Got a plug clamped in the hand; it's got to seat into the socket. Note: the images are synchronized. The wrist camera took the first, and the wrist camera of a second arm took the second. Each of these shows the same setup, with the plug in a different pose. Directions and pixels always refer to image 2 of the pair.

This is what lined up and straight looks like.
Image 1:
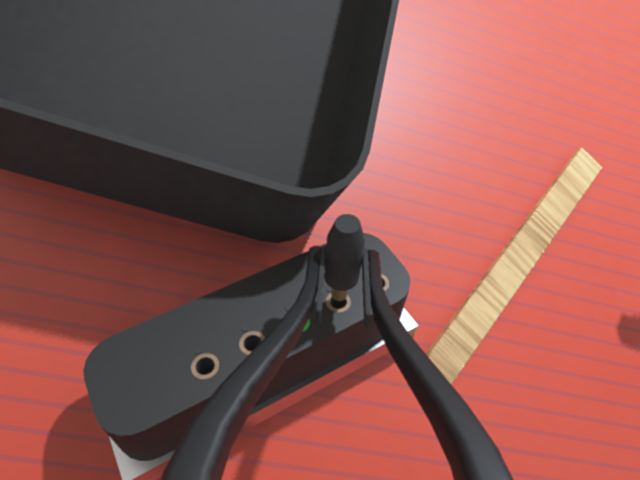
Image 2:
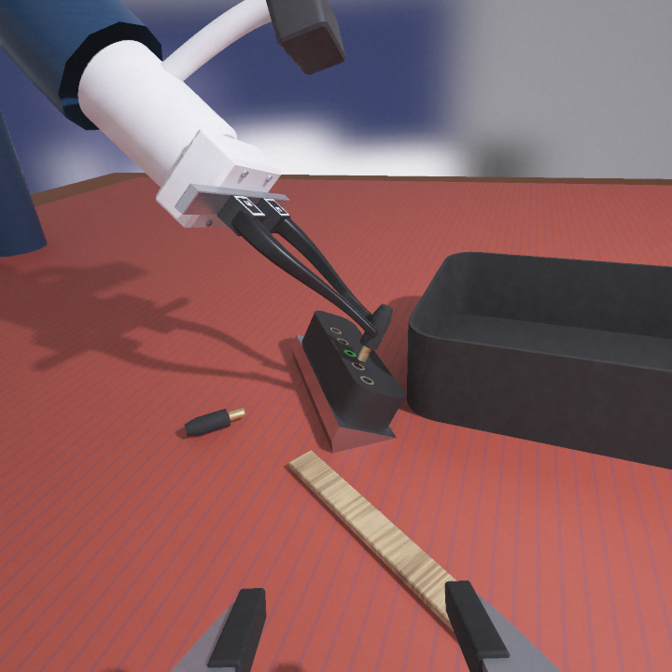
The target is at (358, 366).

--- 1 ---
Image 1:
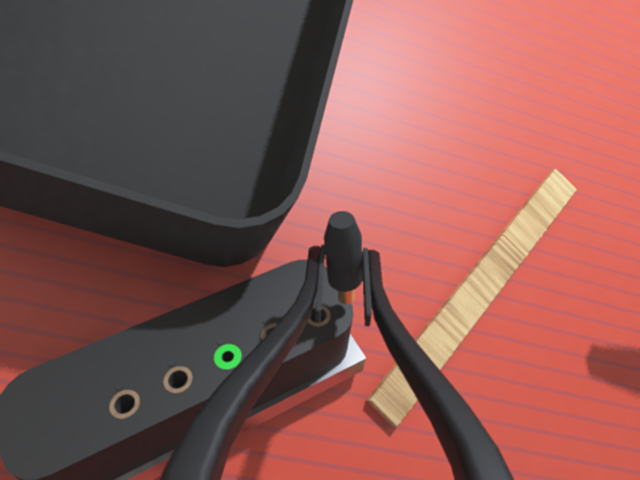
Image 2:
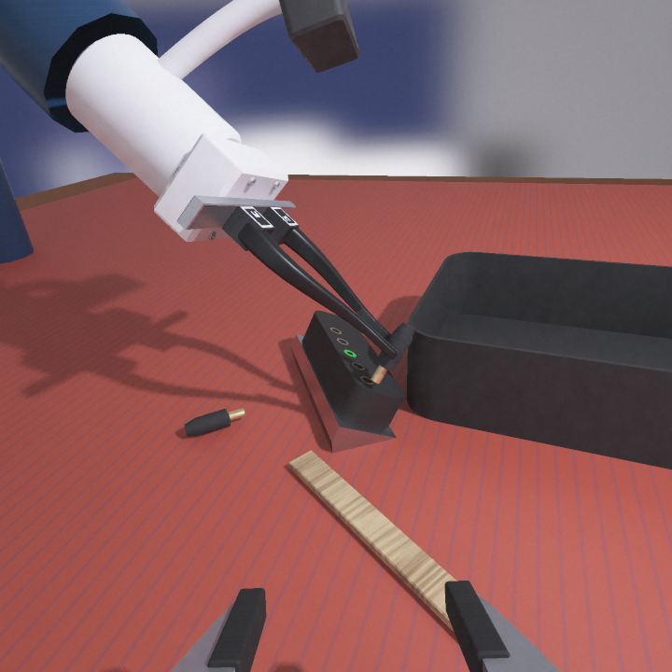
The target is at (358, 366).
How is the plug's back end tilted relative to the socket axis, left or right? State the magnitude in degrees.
5° right

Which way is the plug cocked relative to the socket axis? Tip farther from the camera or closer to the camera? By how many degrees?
7° closer

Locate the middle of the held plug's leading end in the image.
(374, 382)

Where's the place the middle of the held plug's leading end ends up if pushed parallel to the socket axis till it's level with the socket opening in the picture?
(370, 389)

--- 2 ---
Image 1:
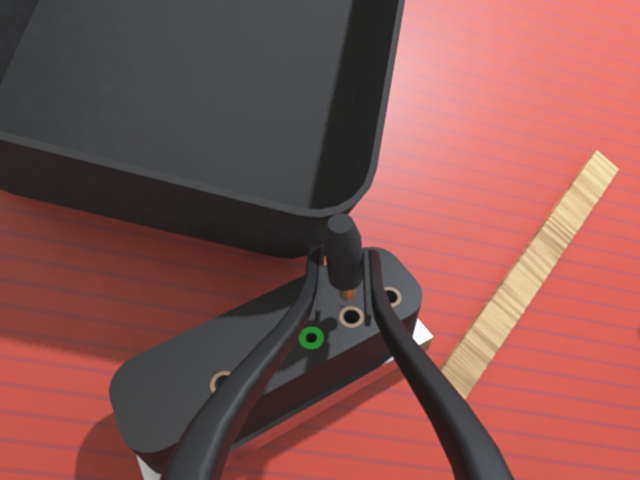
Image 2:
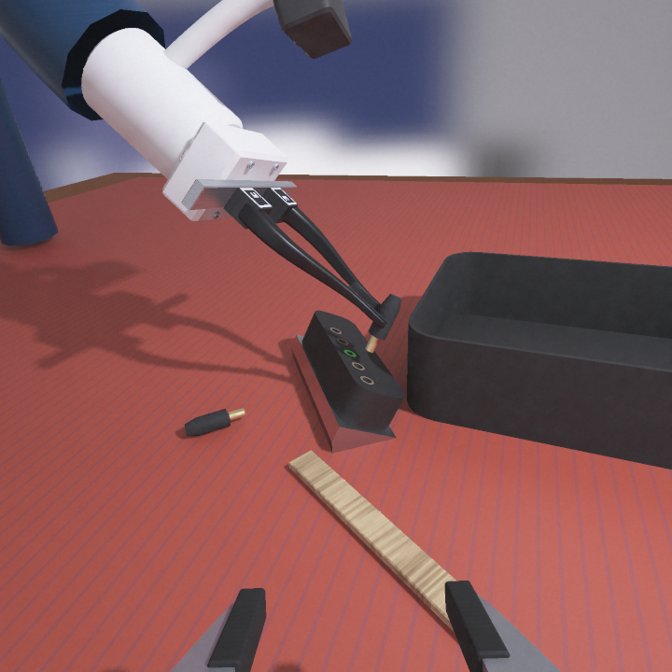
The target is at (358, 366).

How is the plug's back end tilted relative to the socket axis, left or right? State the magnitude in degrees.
0°

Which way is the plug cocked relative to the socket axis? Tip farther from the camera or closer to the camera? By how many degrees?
4° closer

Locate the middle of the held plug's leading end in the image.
(368, 351)

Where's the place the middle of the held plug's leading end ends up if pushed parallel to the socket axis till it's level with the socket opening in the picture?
(361, 366)

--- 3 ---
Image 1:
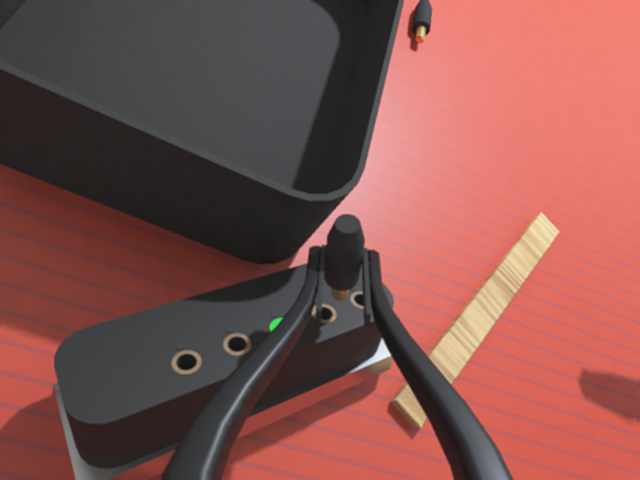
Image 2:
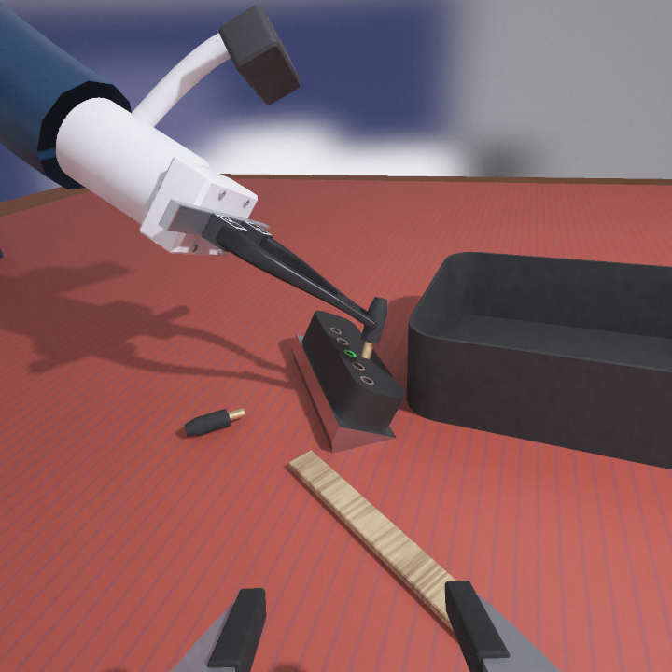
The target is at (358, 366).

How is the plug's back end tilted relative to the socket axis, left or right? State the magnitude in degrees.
11° left

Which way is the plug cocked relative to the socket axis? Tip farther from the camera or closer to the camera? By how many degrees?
7° closer

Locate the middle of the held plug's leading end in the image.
(365, 358)

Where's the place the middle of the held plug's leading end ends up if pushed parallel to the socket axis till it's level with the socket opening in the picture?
(359, 369)

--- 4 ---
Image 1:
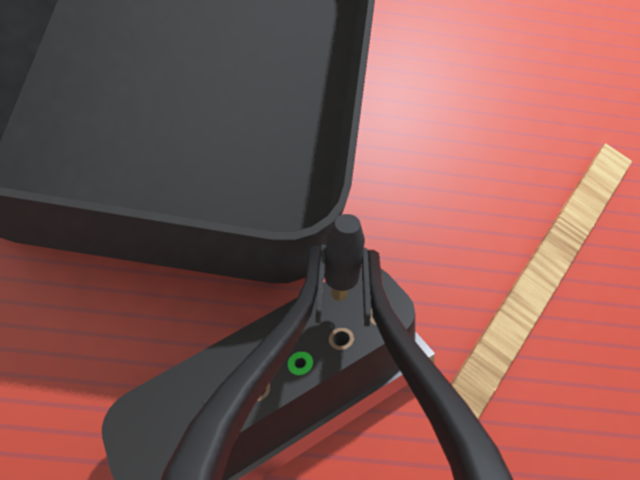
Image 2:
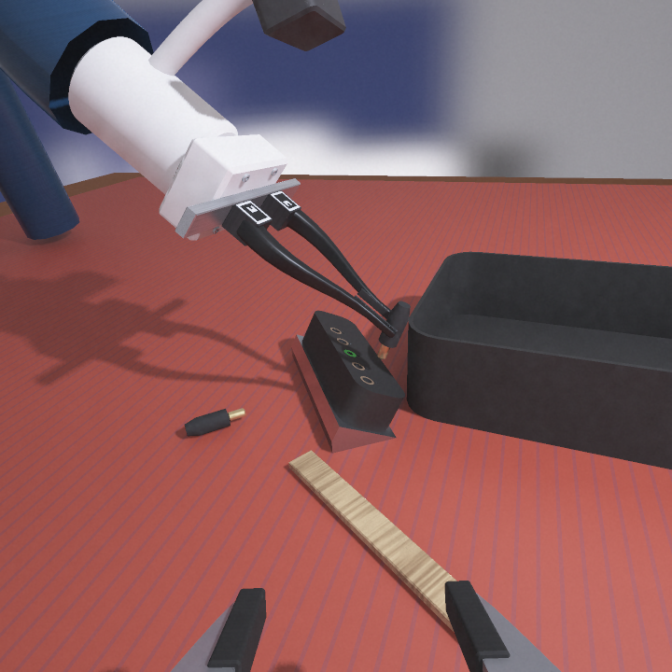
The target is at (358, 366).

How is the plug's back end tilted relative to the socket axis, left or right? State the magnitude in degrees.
3° left

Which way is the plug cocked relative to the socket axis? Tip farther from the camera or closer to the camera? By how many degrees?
11° farther

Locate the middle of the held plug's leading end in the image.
(380, 357)

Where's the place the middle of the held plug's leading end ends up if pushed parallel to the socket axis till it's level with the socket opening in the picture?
(372, 373)
